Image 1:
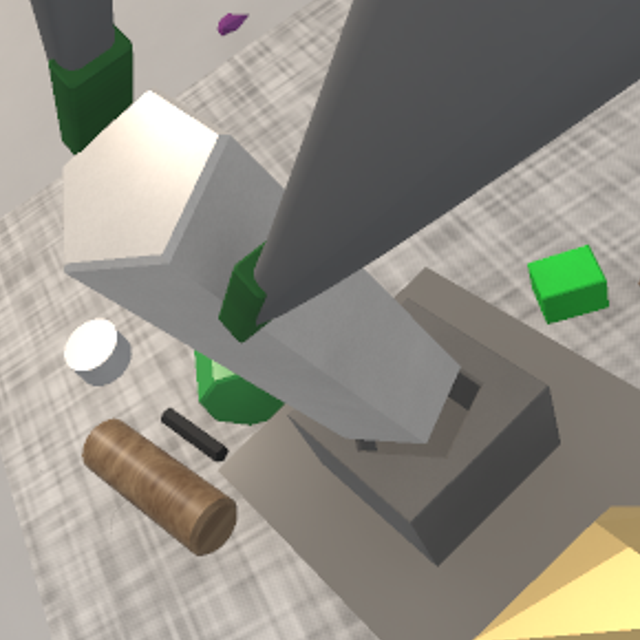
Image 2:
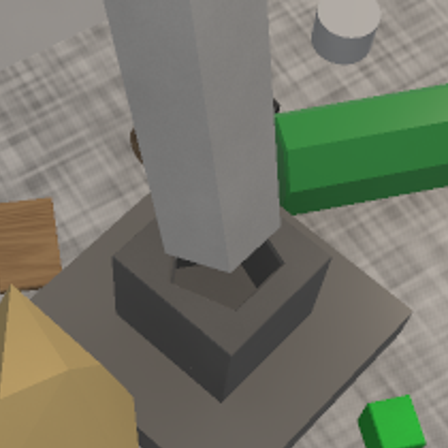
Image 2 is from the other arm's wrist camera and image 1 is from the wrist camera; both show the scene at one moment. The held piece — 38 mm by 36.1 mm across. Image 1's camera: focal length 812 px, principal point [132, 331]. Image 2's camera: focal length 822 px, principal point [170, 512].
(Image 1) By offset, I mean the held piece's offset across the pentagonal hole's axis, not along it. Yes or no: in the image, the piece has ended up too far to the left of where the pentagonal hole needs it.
Yes
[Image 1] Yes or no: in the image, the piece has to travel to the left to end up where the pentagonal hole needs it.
No
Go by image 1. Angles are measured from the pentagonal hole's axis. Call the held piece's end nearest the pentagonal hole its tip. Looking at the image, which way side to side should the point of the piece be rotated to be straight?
Left
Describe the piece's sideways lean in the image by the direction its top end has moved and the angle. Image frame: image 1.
Left, 11°
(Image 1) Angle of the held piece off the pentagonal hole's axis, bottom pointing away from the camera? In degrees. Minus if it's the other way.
7
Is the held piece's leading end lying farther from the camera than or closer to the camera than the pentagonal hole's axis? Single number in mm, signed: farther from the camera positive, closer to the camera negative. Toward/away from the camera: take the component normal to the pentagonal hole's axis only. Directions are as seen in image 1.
-1.1
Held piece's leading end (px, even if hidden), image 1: [392, 387]
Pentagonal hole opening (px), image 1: [408, 401]
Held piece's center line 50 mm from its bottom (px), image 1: [317, 328]
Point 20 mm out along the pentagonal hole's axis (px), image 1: [393, 368]
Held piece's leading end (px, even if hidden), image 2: [219, 228]
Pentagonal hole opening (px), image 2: [222, 256]
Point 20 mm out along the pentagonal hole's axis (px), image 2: [227, 220]
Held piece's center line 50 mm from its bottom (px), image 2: [199, 98]
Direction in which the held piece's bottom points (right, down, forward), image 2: [0.16, 0.40, 0.90]
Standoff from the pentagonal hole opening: 12.8 mm
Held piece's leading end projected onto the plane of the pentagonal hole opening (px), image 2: [216, 251]
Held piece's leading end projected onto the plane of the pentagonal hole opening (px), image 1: [402, 407]
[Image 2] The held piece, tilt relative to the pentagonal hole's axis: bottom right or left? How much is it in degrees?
Right, 12°
